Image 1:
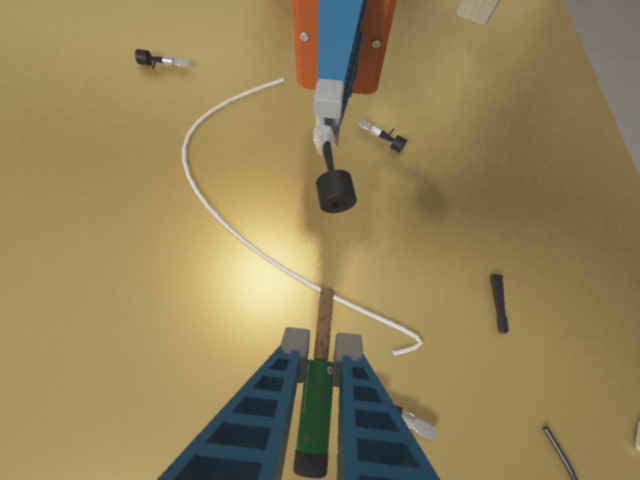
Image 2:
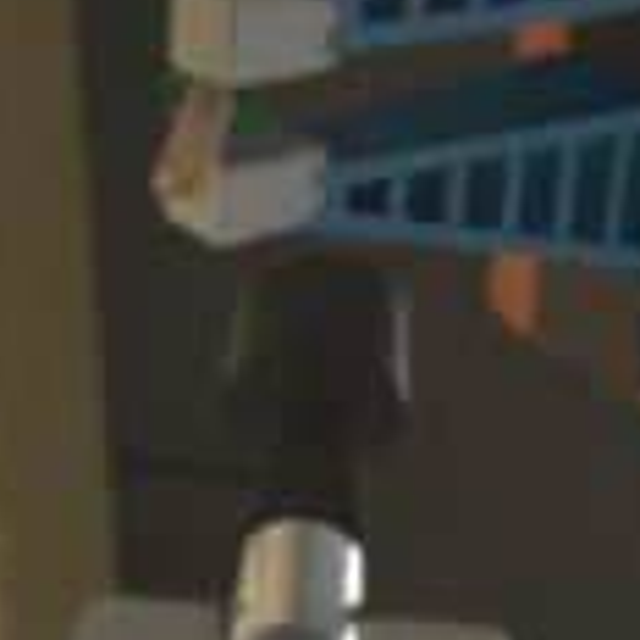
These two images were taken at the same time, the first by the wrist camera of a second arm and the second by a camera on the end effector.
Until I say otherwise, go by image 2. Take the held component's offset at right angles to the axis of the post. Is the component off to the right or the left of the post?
It's off to the right.

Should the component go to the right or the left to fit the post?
It should go to the left.

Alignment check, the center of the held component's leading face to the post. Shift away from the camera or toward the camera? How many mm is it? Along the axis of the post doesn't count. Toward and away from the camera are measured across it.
Away, 3.9 mm

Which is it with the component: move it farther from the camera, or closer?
Move it farther from the camera, 3.9 mm.

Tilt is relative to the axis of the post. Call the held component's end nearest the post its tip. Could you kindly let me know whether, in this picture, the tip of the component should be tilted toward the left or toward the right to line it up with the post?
The tip should be tilted toward the right.

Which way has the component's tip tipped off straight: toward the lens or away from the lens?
Toward the lens, by 15.0°.
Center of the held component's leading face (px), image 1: [338, 204]
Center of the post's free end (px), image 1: [327, 288]
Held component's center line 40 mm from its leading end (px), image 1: [322, 129]
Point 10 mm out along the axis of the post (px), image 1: [329, 265]
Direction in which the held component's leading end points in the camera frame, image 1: [0.17, 0.90, -0.39]
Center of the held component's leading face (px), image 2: [321, 316]
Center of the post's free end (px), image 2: [180, 186]
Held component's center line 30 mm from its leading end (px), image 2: [300, 575]
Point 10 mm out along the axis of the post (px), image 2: [168, 222]
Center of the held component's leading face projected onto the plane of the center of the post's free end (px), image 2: [337, 188]
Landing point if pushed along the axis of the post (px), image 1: [332, 275]

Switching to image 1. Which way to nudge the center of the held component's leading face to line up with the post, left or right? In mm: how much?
Left, 1.4 mm

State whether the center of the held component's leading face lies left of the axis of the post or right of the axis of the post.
Right
